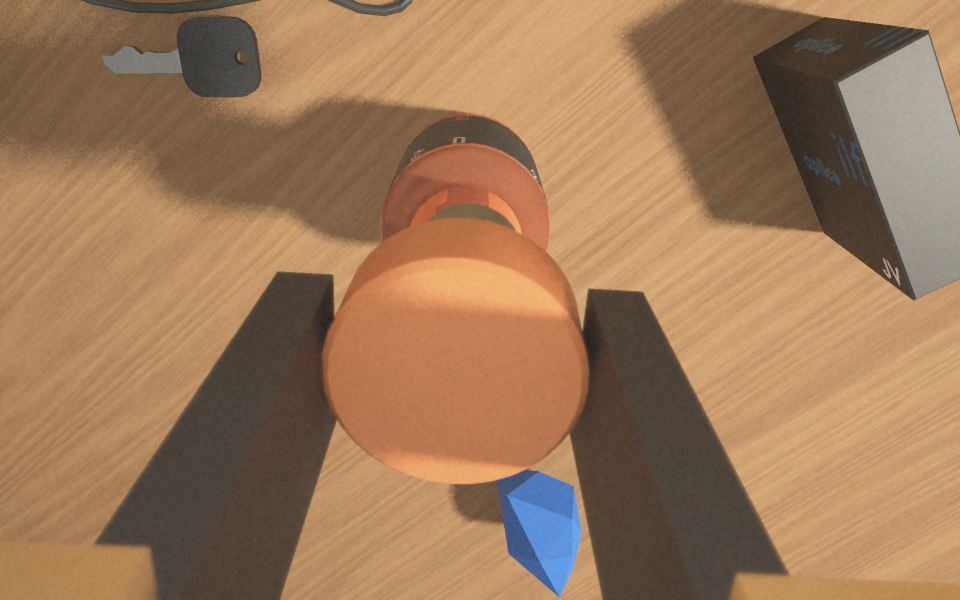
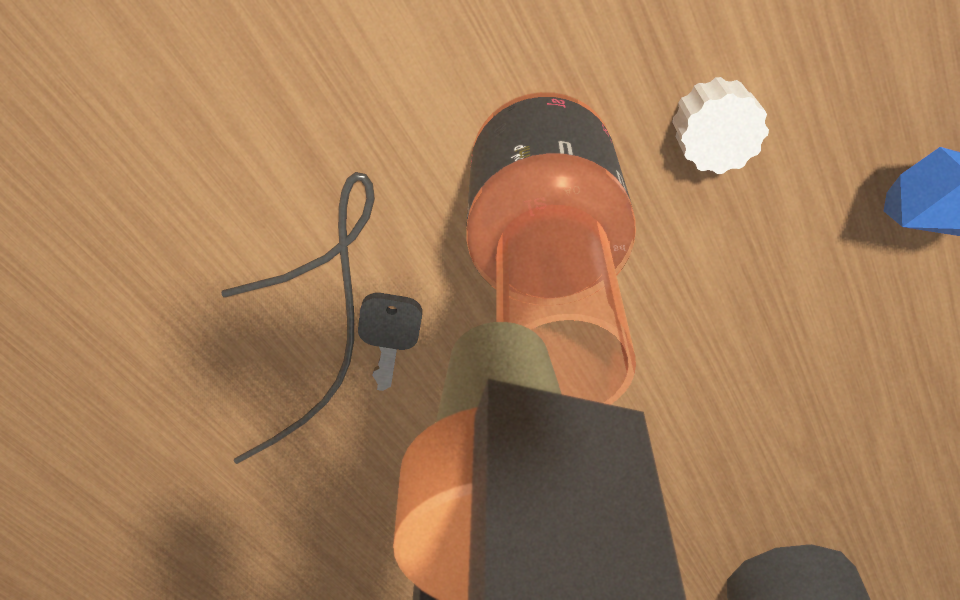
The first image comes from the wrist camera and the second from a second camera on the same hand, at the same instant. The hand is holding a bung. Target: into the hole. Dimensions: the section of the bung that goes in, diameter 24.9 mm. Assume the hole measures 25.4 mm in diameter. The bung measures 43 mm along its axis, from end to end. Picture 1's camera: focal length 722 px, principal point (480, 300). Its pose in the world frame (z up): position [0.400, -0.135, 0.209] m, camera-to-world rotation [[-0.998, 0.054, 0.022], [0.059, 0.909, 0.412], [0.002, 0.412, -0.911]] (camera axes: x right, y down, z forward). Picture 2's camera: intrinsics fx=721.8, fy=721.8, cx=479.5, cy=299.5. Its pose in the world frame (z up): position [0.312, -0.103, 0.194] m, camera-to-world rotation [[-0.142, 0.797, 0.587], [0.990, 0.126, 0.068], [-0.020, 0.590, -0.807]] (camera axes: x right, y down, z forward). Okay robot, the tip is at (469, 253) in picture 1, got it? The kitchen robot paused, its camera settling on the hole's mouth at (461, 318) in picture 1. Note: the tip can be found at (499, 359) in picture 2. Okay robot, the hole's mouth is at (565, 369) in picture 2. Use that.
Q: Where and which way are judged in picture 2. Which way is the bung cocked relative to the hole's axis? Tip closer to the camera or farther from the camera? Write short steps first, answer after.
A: Tip at (499, 359)
10 mm back along its center line: (501, 395)
If it were straight, that would be at (499, 394)
The difference has a component of 1.7 px farther from the camera
At about 3.9 px/mm, that's 1.7 / 3.9 = 0.4 mm
Its back end leans asin(0.4 / 10) = 2° that way, so its tip points closer to the camera
Final answer: closer

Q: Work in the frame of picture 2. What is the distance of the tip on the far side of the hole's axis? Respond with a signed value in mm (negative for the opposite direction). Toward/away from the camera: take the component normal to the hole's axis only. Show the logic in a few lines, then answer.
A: Picture 2: tip at (499, 359), hole at (565, 369)
Picture 1: tip at (469, 253), hole at (461, 318)
Let g be the gap along the axis, d the offset away from picture 2's camera, and s the offset to the right in picture 2
s ≈ -13.2 mm
In picture 2 it looks -3.3 mm out along the axis: 0.67 g + 0.74 d + 0.05 s = -3.3
In picture 1 it looks 0.9 mm across the axis (right is positive): -0.94 d + 0.34 s = 0.9
Solving: g = 2.4 mm, d = -5.7 mm
Final answer: -5.7

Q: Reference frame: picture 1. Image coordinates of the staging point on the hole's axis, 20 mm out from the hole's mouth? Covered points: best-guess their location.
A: (458, 369)

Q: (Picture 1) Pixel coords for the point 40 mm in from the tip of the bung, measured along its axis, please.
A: (455, 370)

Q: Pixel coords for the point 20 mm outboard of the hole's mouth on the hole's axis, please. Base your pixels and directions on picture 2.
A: (574, 442)

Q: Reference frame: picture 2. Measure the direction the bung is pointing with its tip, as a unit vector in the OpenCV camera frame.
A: [-0.01, -0.62, 0.78]

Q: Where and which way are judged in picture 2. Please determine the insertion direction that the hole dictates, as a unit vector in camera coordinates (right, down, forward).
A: [0.02, -0.59, 0.81]

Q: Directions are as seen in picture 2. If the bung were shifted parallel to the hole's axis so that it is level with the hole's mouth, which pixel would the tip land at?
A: (499, 351)

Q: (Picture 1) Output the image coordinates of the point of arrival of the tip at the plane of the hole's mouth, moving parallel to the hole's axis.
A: (469, 249)
